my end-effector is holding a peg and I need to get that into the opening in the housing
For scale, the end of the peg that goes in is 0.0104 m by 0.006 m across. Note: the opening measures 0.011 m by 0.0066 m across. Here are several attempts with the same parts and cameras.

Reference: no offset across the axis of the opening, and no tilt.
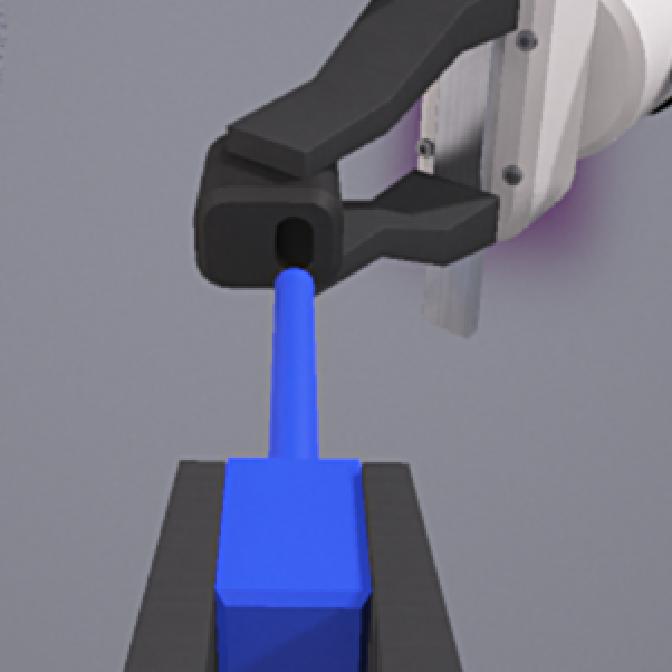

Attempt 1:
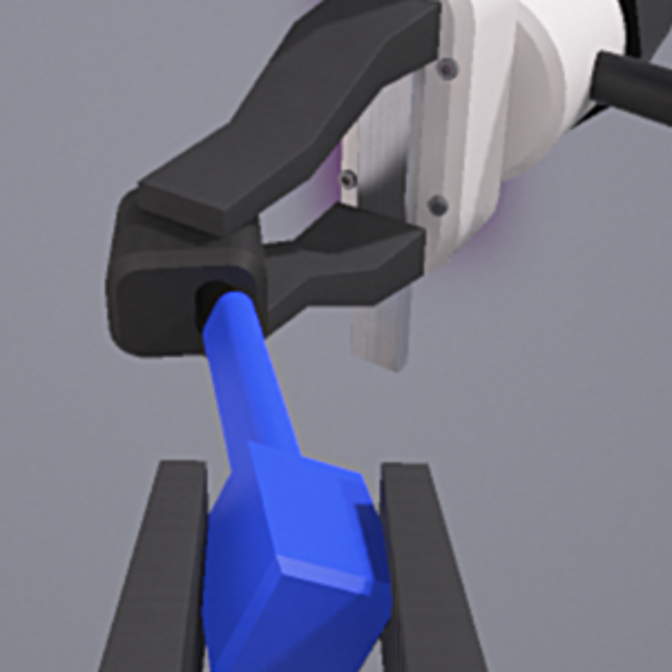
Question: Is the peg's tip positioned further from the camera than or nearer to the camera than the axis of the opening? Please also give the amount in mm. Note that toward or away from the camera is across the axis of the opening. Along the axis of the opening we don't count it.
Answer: 0.0 mm
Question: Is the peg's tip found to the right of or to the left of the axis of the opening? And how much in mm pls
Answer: 1.8 mm right
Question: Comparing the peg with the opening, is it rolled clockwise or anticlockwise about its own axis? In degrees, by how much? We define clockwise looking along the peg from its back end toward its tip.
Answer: 27° clockwise
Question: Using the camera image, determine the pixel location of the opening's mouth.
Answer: (215, 310)
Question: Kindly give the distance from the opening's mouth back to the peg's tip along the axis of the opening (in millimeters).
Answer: 2.7

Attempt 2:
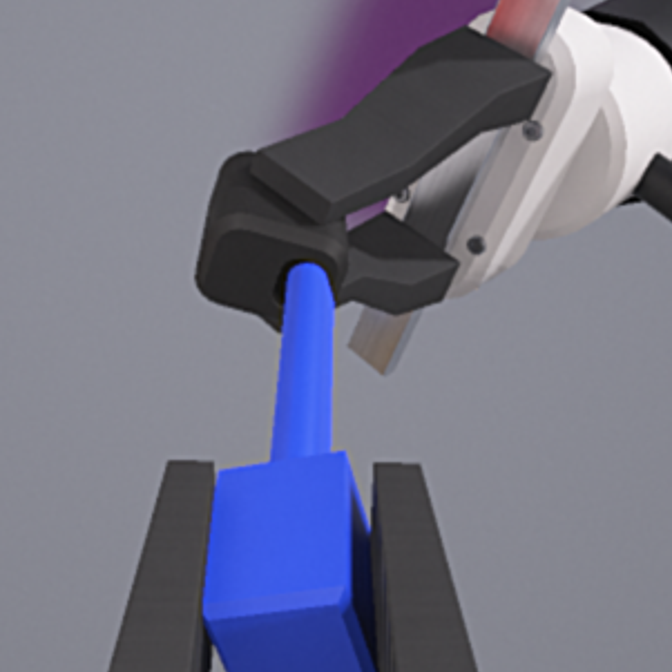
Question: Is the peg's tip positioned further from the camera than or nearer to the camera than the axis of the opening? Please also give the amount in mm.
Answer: 11.0 mm nearer
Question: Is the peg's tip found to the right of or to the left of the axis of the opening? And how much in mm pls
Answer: 2.7 mm right
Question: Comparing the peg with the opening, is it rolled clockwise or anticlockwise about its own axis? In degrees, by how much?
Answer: 33° anticlockwise
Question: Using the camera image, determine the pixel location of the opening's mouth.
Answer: (294, 284)
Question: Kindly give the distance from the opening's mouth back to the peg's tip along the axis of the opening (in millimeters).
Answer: 16.3

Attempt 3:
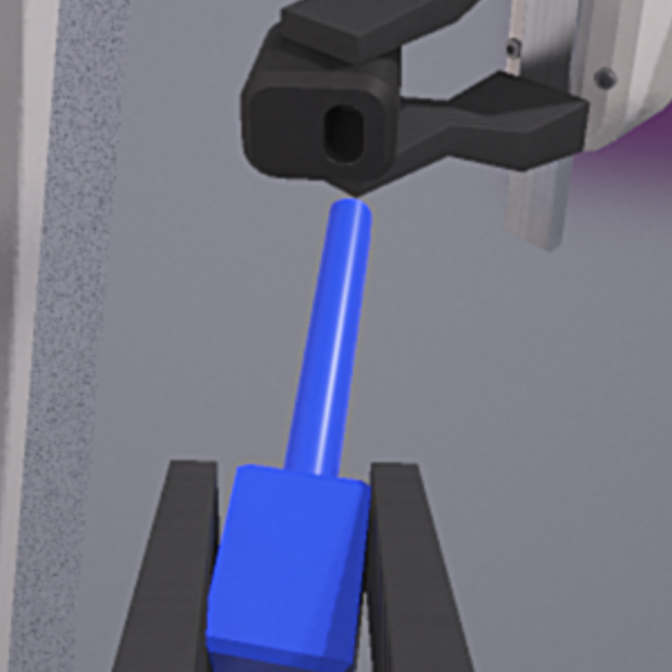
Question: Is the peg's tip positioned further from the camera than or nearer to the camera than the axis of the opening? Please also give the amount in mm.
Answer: 3.4 mm further
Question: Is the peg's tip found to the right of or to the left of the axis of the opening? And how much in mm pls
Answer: 3.2 mm right
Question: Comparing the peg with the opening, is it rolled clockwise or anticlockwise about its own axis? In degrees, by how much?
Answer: 1° clockwise
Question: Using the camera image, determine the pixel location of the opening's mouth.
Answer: (343, 135)
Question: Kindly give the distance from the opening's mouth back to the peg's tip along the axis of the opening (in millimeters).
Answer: 18.9

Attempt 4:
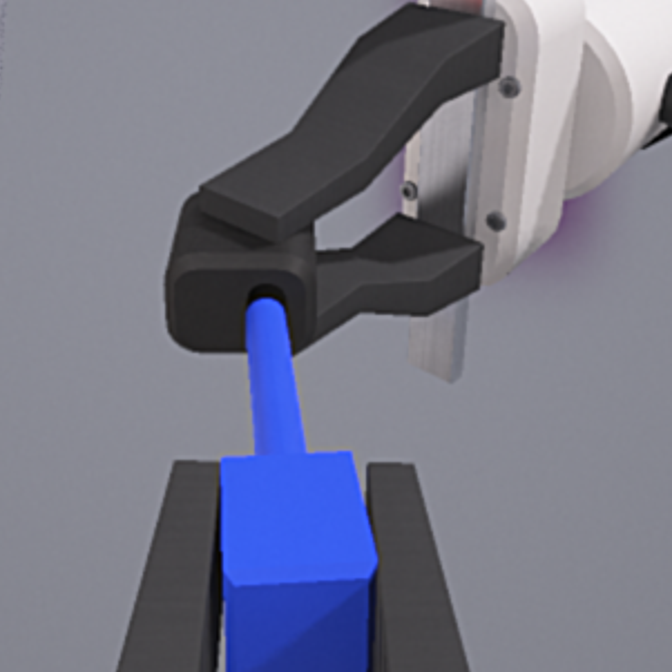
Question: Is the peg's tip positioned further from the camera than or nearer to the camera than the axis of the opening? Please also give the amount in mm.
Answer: 2.8 mm nearer
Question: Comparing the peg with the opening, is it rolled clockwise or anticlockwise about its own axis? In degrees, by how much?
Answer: 0°
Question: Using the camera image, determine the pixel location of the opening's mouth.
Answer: (266, 312)
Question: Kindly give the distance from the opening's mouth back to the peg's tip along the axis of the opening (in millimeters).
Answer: 8.3

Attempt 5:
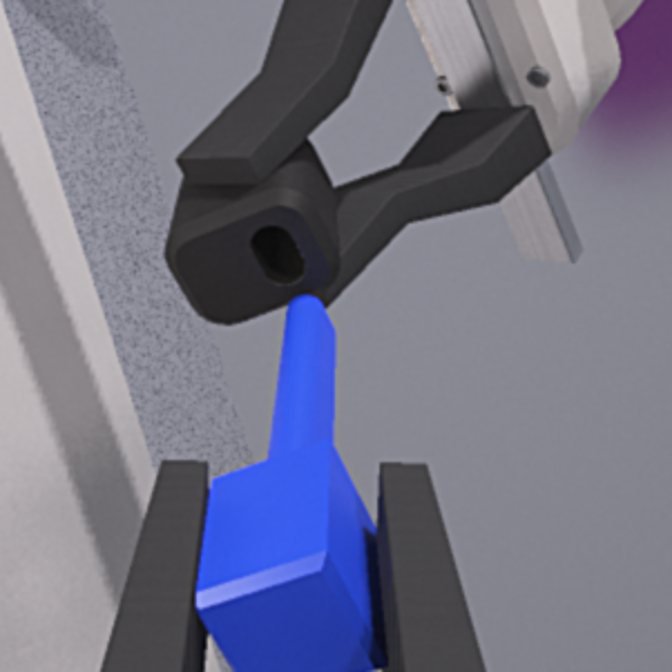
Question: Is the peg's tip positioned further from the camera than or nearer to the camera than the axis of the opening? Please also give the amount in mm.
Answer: 11.1 mm further
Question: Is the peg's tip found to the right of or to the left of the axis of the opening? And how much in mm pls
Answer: 5.2 mm right
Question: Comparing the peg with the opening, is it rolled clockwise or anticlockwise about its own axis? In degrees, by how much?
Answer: 0°
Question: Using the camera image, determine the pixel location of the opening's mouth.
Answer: (278, 256)
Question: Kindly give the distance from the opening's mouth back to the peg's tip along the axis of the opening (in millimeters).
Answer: 1.8

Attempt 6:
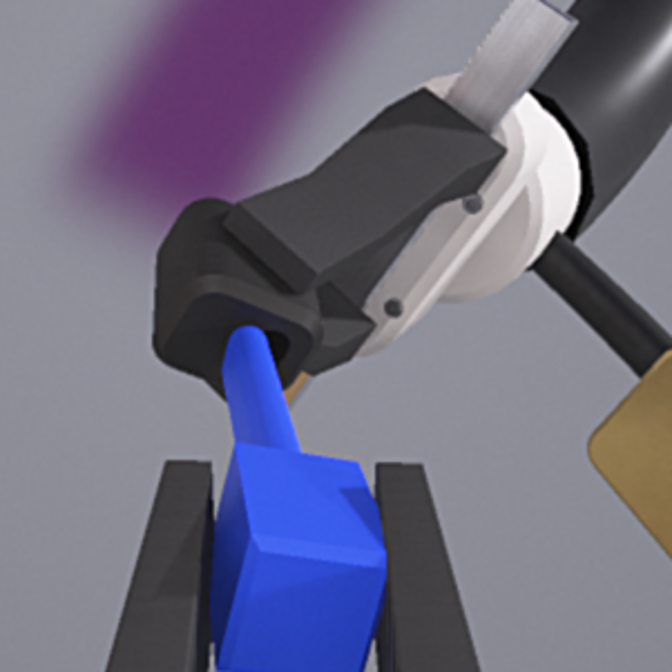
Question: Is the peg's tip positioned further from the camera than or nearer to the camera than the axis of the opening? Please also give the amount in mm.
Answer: 2.4 mm nearer
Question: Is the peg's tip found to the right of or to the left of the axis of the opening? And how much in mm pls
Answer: 3.1 mm left
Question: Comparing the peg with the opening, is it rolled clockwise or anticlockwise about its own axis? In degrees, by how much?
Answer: 14° anticlockwise
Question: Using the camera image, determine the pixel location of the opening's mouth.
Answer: (262, 356)
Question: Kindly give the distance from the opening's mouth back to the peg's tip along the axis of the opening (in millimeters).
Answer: 2.0
